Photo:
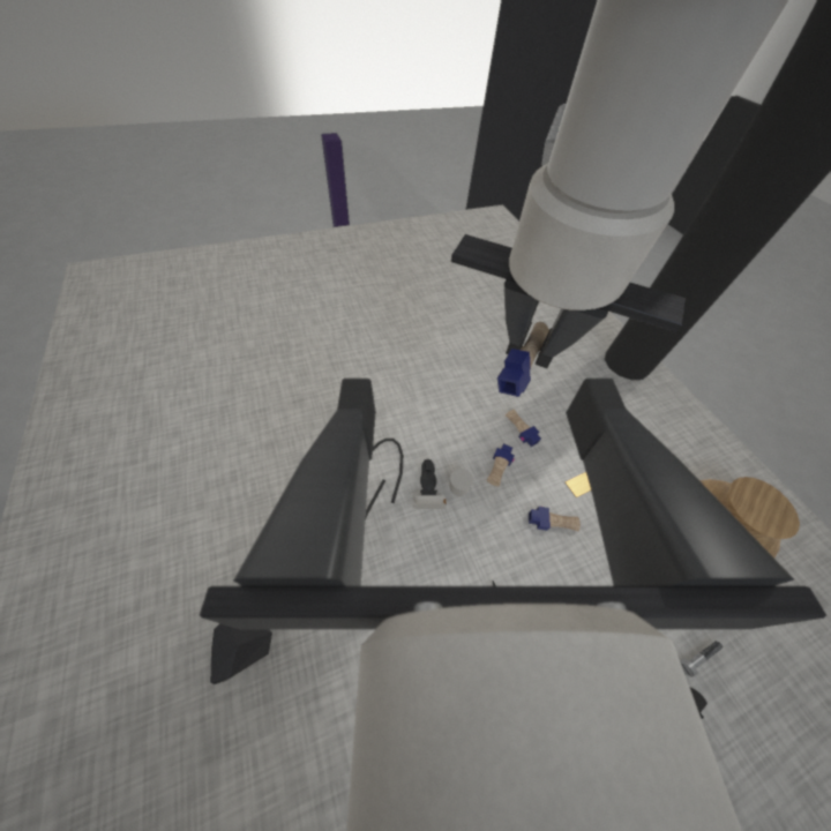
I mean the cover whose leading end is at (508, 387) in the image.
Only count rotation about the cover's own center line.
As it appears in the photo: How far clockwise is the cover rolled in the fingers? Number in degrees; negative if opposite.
-19
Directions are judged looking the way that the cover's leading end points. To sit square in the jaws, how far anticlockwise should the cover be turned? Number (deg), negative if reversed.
19
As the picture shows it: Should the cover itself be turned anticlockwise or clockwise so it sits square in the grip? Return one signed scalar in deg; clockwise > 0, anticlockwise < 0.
19
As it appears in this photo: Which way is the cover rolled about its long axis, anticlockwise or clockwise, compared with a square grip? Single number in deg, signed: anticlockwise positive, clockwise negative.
19
